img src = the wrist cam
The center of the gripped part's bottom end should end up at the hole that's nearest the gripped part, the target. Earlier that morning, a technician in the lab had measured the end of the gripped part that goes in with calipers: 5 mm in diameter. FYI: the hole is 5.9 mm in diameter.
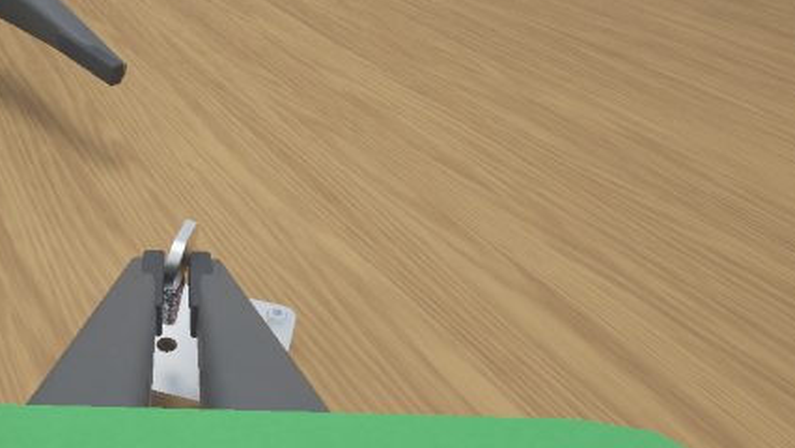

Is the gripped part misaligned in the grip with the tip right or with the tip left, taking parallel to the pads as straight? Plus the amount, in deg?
8 deg left
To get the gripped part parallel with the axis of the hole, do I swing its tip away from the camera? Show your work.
Tip at (167, 320)
20 mm back along its center line: (180, 258)
If it were straight, that would be at (168, 261)
The difference has a component of 3.8 px away from the camera
At about 2.5 px/mm, that's 3.8 / 2.5 = 1.5 mm
Its top leans asin(1.5 / 20) = 4° that way, so its tip points toward the camera
Final answer: yes
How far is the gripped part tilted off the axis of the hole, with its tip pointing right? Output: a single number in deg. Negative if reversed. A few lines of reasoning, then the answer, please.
Tip at (167, 320)
20 mm back along its center line: (180, 258)
If it were straight, that would be at (168, 261)
The difference has a component of 11.9 px right
At about 4.03 px/mm, that's 11.9 / 4.03 = 3.0 mm
Its top leans asin(3.0 / 20) = 9° that way, so its tip points left
Final answer: -9
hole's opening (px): (166, 344)
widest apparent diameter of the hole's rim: 21 px
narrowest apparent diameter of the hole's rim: 15 px
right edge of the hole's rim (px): (177, 344)
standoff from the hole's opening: 10.5 mm
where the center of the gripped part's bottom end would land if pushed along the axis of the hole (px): (166, 347)
